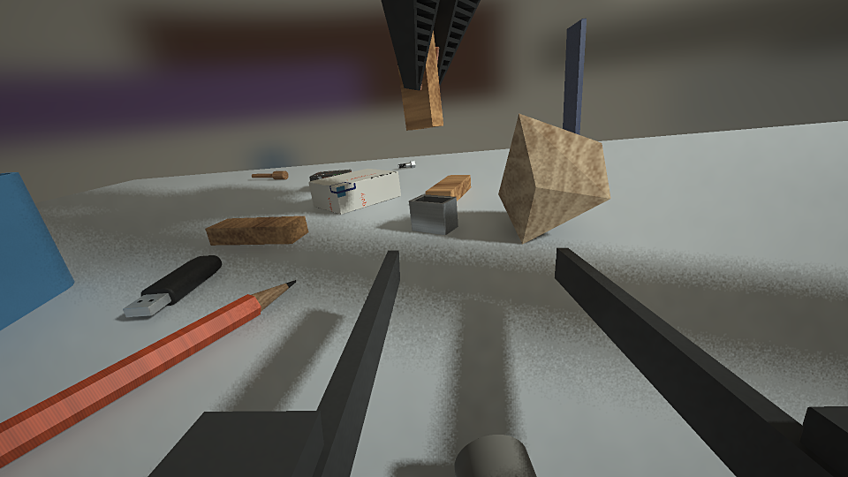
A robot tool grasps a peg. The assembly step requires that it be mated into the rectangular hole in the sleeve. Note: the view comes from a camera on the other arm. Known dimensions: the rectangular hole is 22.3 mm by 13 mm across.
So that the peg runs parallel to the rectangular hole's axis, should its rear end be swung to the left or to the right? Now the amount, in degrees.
Right, 2°
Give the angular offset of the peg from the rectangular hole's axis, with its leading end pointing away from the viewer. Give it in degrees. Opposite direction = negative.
-5
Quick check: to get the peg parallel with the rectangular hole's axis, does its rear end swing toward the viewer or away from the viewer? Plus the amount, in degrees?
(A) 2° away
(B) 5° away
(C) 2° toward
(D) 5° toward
D
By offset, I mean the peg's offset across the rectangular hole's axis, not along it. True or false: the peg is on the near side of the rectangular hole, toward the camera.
False
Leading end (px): [424, 128]
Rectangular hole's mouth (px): [432, 199]
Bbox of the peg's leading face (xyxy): [406, 125, 443, 130]
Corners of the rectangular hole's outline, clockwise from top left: [412, 200], [423, 195], [452, 197], [442, 202]
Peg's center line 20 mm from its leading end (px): [421, 96]
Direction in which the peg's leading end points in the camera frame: [0.12, 0.96, 0.26]
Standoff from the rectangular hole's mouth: 43 mm
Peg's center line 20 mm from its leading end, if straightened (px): [421, 95]
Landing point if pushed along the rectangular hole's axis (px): [430, 191]
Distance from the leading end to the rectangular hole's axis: 21 mm
